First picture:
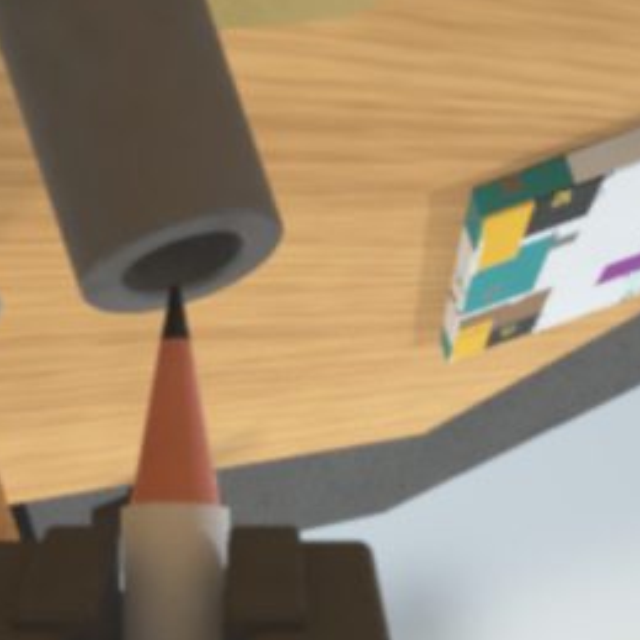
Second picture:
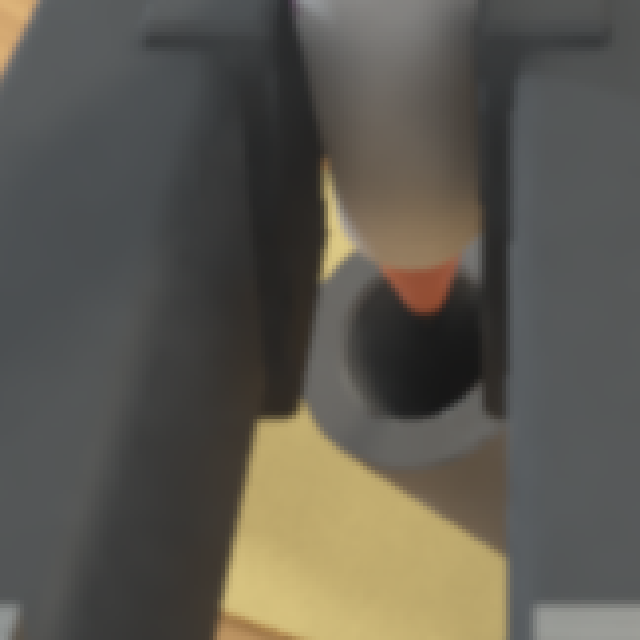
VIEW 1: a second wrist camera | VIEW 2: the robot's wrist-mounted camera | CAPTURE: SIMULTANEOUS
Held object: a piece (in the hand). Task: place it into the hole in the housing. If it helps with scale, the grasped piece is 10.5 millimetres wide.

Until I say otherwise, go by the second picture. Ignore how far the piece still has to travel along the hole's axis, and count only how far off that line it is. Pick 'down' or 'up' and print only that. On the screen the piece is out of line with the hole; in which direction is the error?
up
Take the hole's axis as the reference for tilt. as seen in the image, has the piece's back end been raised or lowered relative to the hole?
it's been raised.
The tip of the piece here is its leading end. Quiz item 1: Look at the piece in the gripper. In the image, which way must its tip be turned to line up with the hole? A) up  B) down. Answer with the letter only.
A
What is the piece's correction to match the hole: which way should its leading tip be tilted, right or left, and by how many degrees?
Right, 18 degrees
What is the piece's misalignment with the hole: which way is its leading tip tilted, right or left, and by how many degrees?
Left, 18 degrees
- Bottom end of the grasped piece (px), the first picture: (175, 286)
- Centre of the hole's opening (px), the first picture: (184, 267)
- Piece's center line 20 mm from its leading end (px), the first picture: (175, 490)
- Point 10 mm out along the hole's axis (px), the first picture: (216, 363)
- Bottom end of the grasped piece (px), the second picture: (427, 320)
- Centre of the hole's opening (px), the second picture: (417, 339)
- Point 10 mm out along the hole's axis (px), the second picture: (367, 297)
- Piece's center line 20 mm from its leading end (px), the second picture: (414, 210)
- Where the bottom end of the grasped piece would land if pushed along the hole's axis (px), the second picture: (433, 325)
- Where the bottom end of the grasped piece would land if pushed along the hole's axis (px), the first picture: (171, 275)
